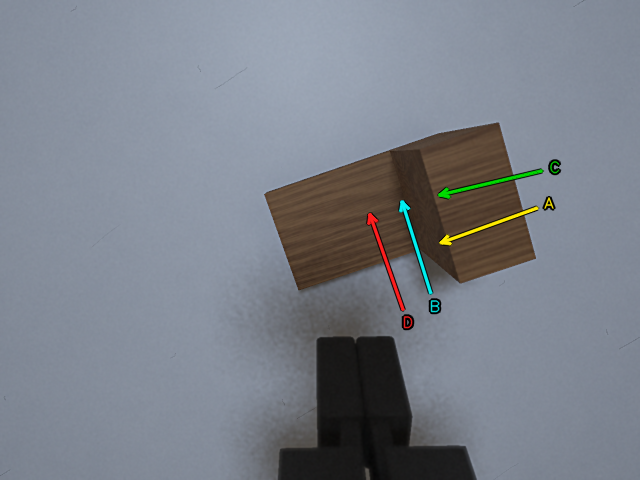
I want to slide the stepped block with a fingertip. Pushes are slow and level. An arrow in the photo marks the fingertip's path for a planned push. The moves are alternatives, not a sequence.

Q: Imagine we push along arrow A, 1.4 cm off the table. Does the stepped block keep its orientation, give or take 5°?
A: No.

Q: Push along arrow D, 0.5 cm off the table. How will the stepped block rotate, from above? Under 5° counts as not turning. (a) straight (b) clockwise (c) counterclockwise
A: b

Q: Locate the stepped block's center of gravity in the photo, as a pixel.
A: (411, 204)
